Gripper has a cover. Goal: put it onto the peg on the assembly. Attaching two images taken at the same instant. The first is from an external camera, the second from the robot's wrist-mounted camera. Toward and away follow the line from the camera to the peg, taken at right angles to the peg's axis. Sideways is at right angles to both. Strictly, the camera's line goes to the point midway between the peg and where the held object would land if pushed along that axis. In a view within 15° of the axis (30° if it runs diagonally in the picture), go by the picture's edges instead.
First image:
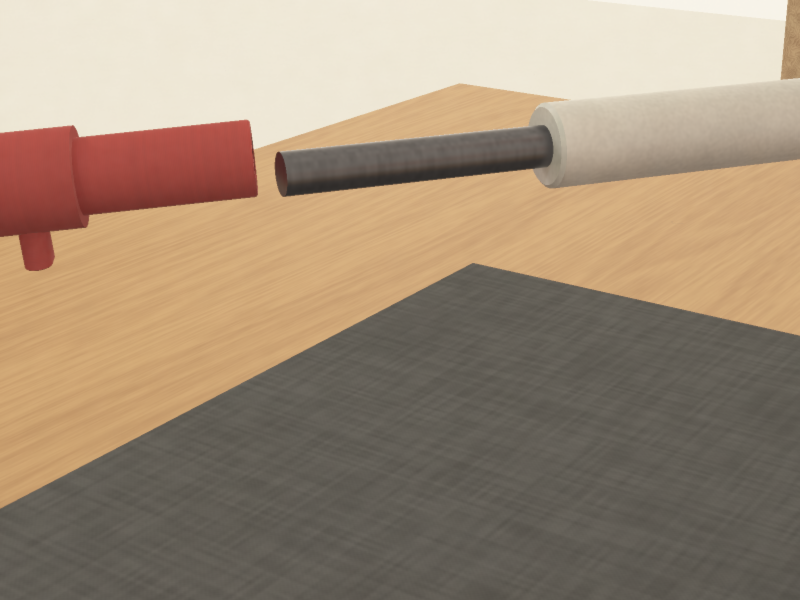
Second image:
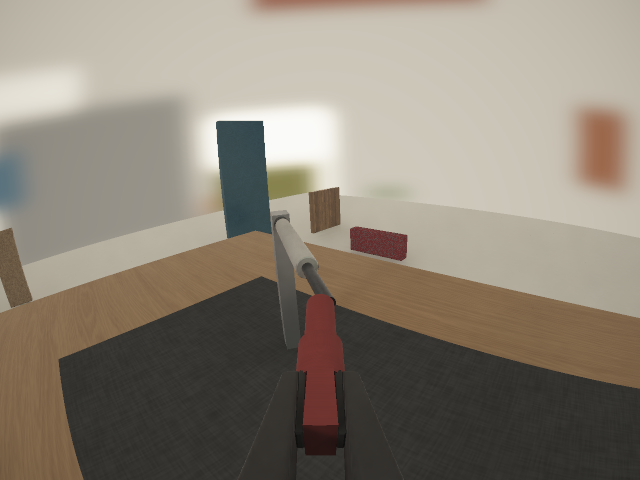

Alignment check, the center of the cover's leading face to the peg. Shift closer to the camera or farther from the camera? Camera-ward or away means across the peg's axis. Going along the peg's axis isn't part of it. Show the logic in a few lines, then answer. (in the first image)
The first image: leading end at (253, 158), peg at (280, 174)
The second image: leading end at (320, 305), peg at (328, 303)
Let g be the gap along the axis, d the offset away from the first image's camera, and s the offset downward in the first image
s ≈ -2.7 mm
In the first image it looks 3.5 mm out along the axis: 0.97 g + 0.25 d = 3.5
In the second image it looks -3.1 mm across the axis (right is positive): -0.99 d - 0.14 s = -3.1
Solving: g = 2.7 mm, d = 3.5 mm
So: Closer

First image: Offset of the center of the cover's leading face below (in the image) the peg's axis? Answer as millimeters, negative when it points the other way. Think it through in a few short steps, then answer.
Leading end at (253, 158), peg at (280, 174)
Gap along the axis ≈ 2.7 mm
Pushed straight on, it lands at (272, 156)
Its miss has a component of 18.9 px up in the image
Scale that way ≈ 7.13 px/mm
Offset = 18.9 / 7.13 = 2.7 mm
So: -2.7

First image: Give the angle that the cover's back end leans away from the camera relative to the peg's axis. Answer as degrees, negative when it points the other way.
15
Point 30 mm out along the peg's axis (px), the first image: (63, 197)
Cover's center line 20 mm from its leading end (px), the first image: (111, 173)
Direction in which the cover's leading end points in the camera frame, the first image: [0.99, -0.11, 0.07]
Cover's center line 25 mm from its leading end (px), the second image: (320, 347)
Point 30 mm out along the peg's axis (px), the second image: (354, 345)
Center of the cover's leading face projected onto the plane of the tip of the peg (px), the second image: (318, 302)

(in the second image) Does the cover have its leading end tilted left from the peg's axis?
No

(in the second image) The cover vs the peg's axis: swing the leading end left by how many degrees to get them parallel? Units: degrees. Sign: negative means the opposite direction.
15

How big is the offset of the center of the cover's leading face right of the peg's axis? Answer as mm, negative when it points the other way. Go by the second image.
-3.2

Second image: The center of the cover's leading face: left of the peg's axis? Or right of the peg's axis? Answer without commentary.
Left
